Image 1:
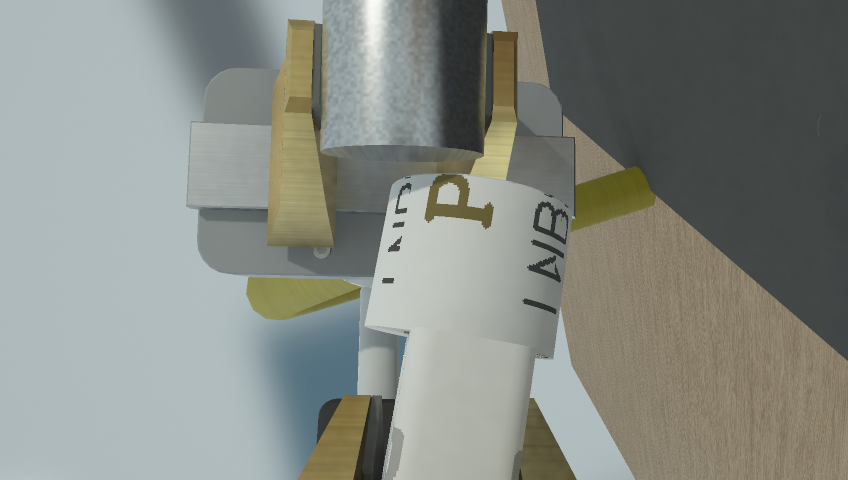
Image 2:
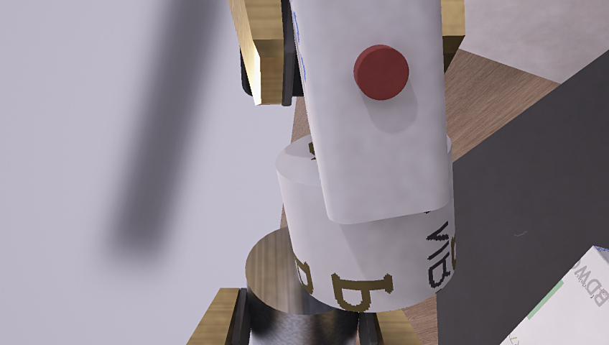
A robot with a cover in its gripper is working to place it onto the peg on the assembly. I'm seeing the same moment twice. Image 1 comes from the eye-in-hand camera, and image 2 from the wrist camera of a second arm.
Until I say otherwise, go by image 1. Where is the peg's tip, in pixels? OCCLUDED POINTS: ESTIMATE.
(402, 154)
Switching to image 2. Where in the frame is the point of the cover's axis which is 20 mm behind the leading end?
(361, 159)
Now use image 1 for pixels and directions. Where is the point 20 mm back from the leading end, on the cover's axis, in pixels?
(459, 329)
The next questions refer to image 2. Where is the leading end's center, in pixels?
(374, 259)
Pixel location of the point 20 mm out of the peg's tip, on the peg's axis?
(305, 185)
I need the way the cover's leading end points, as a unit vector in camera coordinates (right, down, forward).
[0.16, 0.91, 0.39]
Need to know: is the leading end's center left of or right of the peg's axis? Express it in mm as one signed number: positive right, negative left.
13
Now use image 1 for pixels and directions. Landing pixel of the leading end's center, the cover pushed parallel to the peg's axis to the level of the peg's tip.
(481, 160)
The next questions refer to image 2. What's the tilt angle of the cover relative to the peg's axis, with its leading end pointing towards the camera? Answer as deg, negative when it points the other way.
11
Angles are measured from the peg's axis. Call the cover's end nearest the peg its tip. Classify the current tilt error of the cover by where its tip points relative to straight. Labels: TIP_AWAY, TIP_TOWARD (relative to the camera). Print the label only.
TIP_TOWARD
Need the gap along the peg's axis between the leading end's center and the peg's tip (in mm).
7
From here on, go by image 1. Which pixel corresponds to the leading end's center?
(480, 203)
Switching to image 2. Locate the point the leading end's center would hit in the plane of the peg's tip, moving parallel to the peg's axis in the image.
(370, 284)
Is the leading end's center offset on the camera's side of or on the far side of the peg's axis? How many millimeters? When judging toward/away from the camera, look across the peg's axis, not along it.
3 mm to the camera's side
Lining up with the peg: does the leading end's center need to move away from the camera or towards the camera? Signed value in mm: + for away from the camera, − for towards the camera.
3
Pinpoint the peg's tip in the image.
(304, 265)
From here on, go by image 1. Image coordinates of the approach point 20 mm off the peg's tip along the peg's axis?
(399, 290)
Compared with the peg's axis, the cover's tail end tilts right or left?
Left
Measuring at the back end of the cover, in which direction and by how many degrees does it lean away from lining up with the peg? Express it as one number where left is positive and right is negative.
+8°
